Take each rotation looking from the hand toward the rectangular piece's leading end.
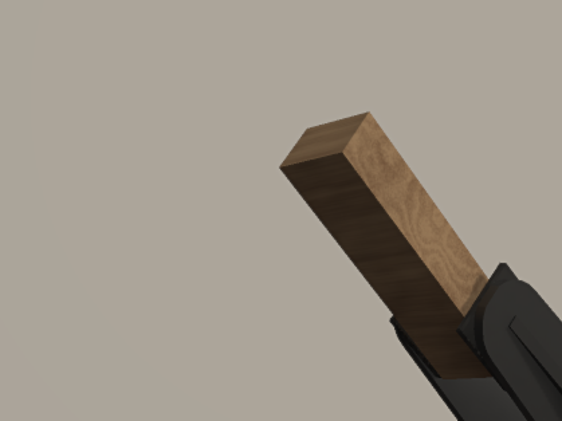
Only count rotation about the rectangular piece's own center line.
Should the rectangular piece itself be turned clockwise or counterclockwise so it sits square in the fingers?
counterclockwise
